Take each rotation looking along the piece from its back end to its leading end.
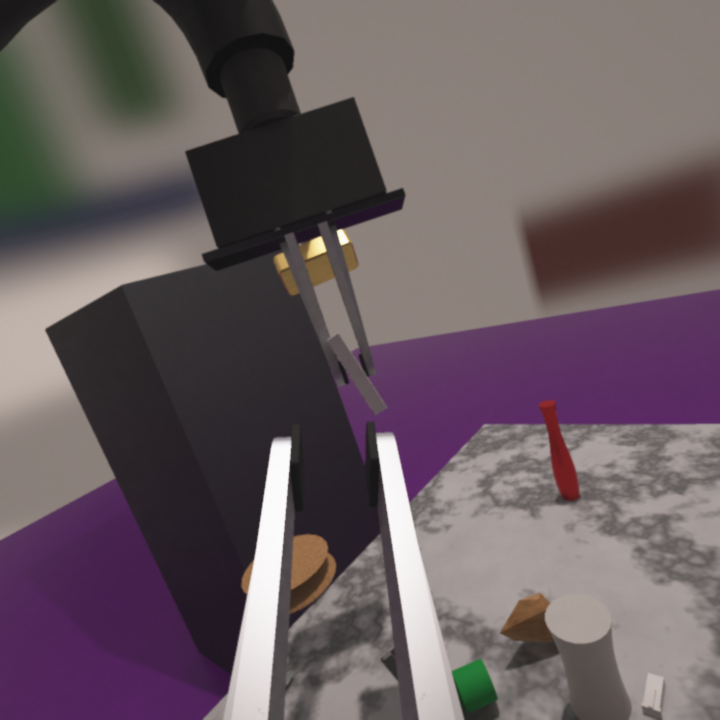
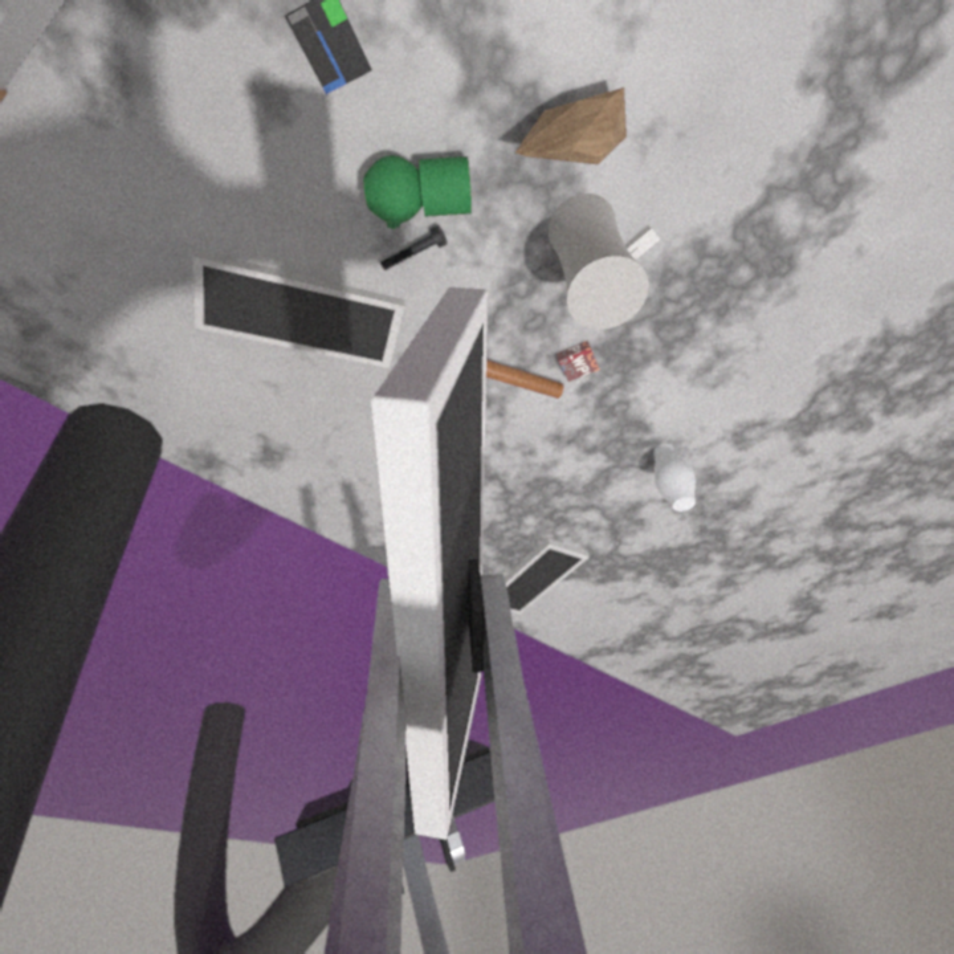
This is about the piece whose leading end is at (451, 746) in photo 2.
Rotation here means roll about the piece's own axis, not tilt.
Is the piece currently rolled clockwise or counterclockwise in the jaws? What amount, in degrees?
Clockwise, 14°
